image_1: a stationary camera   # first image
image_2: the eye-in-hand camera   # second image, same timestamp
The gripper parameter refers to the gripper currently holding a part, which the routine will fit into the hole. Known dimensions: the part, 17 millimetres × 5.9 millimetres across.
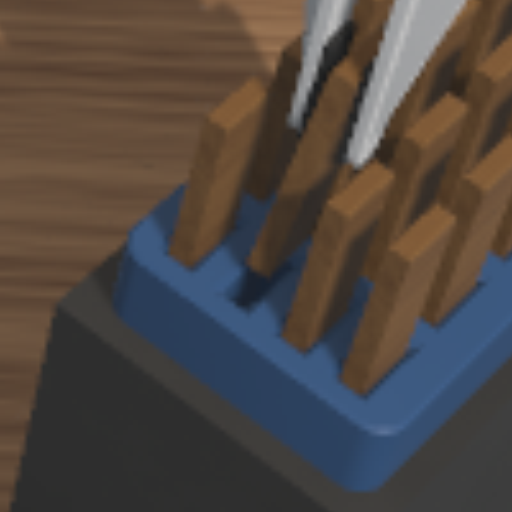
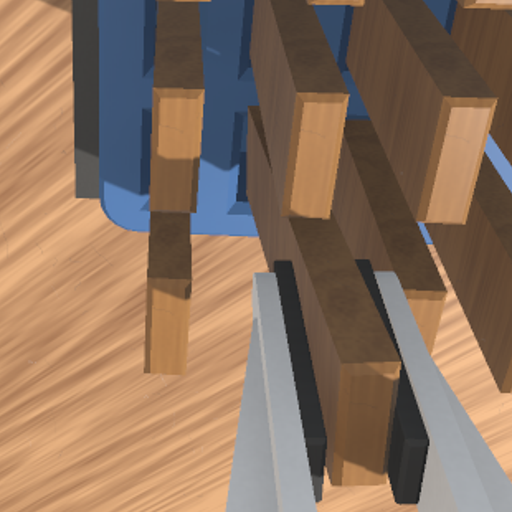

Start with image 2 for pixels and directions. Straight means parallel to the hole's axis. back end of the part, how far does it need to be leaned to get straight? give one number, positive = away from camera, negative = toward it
+2°

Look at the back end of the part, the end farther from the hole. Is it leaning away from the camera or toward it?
Toward it

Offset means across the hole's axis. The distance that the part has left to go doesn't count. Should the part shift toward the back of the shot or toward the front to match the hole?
Toward the back

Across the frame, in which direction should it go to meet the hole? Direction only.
left

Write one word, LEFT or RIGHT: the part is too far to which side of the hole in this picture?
RIGHT

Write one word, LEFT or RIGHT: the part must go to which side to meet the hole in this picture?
LEFT

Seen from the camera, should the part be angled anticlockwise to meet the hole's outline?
No

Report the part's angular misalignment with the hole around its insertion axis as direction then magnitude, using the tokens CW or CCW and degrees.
CCW 4

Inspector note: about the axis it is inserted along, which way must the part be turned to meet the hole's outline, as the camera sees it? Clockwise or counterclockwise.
clockwise

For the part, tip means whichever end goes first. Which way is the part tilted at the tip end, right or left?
Left

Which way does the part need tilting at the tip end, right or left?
Right

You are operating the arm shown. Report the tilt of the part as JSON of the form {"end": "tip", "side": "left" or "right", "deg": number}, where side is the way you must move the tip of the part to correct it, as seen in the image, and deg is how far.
{"end": "tip", "side": "right", "deg": 4}
